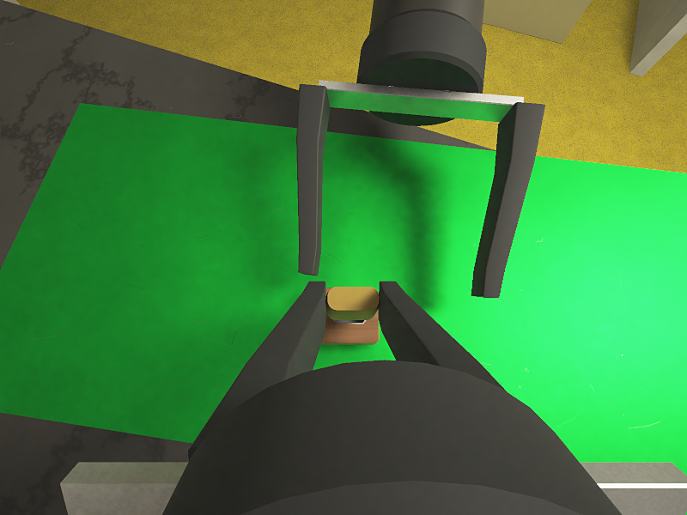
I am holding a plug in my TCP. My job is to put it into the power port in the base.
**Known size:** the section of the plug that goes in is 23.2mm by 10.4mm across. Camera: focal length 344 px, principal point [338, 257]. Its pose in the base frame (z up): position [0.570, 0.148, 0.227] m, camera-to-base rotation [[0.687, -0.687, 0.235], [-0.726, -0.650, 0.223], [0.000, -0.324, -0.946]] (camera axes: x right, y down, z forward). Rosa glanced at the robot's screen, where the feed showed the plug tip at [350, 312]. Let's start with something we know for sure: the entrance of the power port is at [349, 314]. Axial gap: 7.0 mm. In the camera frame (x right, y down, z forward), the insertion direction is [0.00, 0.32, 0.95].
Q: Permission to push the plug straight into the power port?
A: Yes. It's lined up and straight, so slide it straight in.

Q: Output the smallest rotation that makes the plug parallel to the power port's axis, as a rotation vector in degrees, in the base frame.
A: [0, 0, 0]

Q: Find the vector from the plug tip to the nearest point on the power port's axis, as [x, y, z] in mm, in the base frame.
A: [-0.2, 0.1, 0.0]

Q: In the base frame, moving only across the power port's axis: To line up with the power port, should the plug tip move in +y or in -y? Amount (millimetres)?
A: 0.1 mm +y
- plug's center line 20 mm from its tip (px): [351, 305]
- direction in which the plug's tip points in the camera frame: [0.00, 0.33, 0.95]
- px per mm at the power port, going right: 1.5
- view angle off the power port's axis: 10 degrees
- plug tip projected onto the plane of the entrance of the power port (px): [350, 313]
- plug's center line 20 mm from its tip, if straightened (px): [351, 305]
